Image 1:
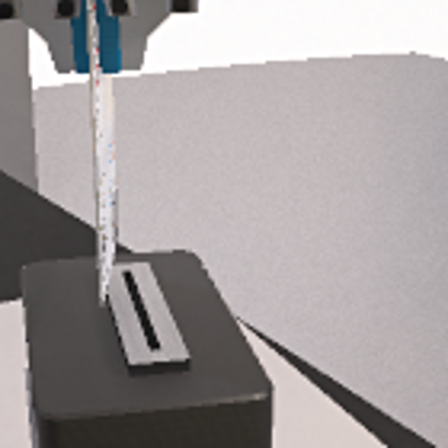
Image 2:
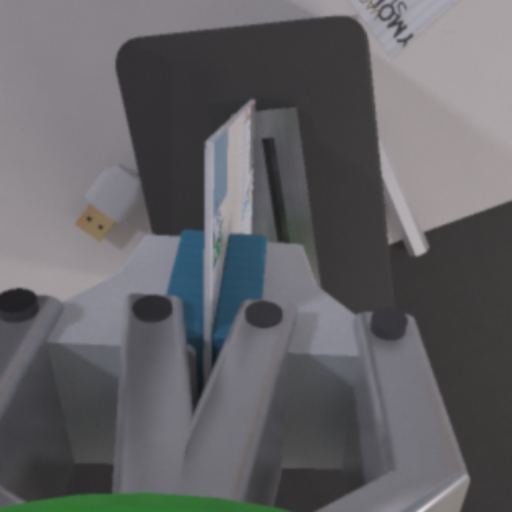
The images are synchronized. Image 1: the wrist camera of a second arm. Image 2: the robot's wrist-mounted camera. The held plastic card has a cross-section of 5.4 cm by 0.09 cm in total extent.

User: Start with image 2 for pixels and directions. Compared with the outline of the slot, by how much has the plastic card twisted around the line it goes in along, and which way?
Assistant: Clockwise, 11°.

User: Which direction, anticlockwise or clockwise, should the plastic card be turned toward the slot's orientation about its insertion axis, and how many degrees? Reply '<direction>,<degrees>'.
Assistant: anticlockwise,11

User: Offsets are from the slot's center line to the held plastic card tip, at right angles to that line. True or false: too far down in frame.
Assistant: False

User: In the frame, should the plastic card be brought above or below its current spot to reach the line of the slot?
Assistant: Below

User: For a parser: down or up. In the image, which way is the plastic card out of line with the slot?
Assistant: up

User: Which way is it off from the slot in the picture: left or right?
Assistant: Left
